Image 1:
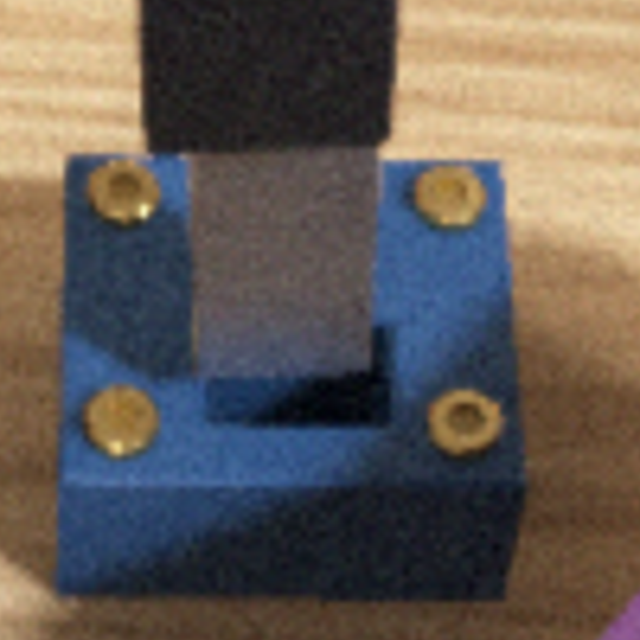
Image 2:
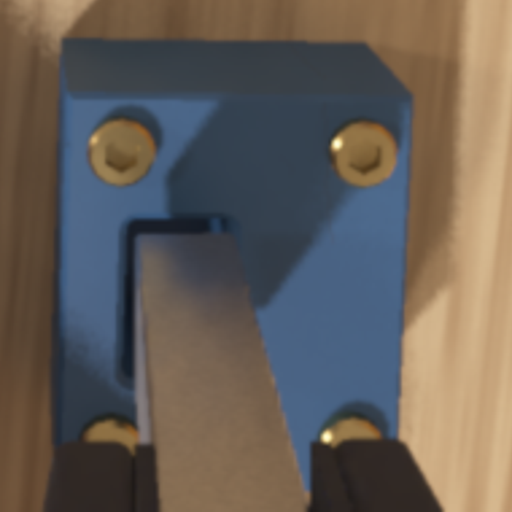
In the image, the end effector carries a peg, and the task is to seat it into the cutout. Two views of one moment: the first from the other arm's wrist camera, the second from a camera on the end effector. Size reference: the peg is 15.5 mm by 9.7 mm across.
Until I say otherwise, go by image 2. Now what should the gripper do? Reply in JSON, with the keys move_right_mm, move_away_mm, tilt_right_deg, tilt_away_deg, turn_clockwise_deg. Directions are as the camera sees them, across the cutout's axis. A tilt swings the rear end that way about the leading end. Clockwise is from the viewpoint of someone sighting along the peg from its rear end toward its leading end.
{"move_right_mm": -0.5, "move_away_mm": 1.8, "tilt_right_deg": 2, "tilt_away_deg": 4, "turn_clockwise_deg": 2}
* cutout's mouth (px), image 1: [297, 367]
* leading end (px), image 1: [280, 327]
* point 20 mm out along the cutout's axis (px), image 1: [311, 242]
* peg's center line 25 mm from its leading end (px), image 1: [282, 178]
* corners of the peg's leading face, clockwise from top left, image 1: [191, 283], [363, 275], [371, 371], [195, 379]
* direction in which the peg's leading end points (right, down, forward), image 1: [-0.01, 0.63, 0.78]
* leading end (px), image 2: [185, 314]
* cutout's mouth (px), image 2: [178, 302]
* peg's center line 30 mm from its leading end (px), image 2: [210, 476]
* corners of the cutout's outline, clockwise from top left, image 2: [127, 220], [234, 221], [228, 382], [121, 383]
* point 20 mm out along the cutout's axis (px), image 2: [204, 406]
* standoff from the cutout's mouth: 6.7 mm
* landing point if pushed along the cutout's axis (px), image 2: [178, 283]
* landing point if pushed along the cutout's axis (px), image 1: [276, 368]
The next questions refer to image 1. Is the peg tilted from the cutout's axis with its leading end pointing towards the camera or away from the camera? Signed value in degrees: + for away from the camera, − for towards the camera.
4
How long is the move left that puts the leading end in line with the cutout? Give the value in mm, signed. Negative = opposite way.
-1.9
